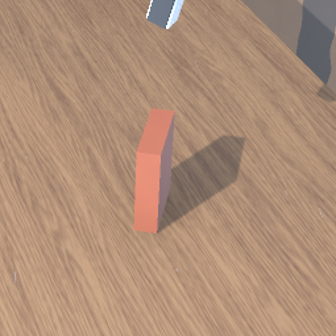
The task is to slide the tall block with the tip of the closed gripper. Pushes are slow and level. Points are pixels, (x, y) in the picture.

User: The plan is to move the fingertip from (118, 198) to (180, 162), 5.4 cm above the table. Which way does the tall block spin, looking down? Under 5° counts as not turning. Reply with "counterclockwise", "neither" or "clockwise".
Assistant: counterclockwise
